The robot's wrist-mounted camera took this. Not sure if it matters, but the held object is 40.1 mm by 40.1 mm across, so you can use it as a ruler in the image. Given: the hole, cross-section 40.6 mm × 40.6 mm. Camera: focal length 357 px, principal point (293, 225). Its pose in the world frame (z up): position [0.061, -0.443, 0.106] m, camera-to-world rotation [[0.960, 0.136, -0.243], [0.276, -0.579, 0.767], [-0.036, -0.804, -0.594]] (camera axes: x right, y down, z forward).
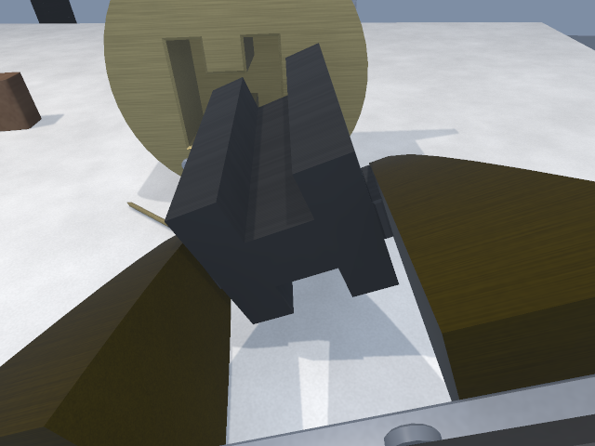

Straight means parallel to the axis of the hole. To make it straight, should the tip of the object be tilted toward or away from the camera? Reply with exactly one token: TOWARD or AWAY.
AWAY
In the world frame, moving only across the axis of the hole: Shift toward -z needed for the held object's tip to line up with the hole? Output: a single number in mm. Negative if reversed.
-6
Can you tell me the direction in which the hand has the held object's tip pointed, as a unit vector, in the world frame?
[-0.31, 0.95, 0.08]
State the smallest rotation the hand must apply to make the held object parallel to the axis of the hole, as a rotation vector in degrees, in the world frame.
[-4, -1, -2]
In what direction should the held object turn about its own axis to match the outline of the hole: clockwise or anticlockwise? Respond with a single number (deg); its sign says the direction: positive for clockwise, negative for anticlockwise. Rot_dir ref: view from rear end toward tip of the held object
20
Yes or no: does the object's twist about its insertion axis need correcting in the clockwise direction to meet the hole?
Yes
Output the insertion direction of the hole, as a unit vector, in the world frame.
[-0.28, 0.96, 0.00]
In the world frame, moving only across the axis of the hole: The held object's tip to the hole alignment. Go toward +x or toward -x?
-x
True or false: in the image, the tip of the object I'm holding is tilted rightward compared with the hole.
False
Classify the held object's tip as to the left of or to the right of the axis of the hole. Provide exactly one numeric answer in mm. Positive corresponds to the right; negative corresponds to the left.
23
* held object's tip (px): (286, 118)
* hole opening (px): (229, 96)
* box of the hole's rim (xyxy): [167, 37, 283, 146]
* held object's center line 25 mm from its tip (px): (288, 151)
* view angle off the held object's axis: 24°
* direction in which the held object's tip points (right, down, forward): [-0.03, -0.65, 0.76]
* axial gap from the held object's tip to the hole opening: 10 mm
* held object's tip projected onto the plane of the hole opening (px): (287, 109)
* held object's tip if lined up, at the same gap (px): (225, 104)
